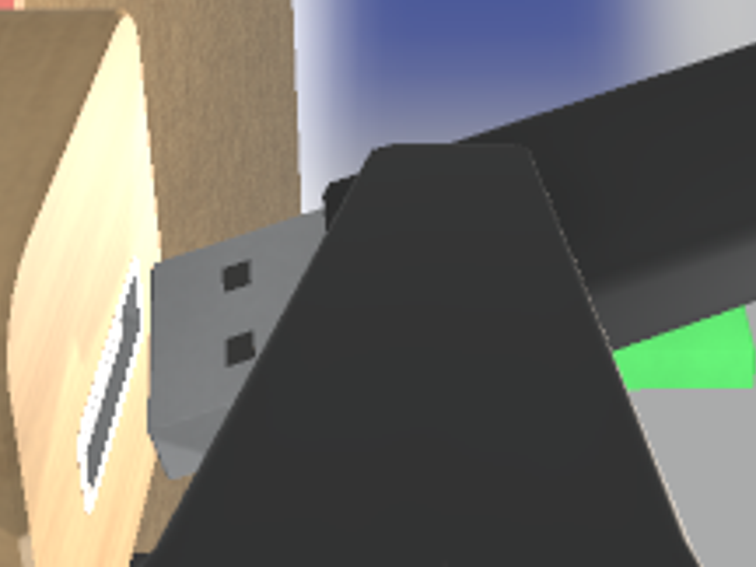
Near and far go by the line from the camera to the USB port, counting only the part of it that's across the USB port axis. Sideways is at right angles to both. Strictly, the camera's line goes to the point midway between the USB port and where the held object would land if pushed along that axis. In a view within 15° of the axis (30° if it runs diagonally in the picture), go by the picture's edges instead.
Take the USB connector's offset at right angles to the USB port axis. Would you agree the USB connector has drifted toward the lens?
Yes
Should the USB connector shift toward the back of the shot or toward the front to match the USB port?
Toward the back
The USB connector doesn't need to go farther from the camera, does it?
Yes, it does.
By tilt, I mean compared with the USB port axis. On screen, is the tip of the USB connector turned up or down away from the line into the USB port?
down
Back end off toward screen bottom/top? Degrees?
Toward screen top, 16.1°
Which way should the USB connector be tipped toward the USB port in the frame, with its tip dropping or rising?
rising
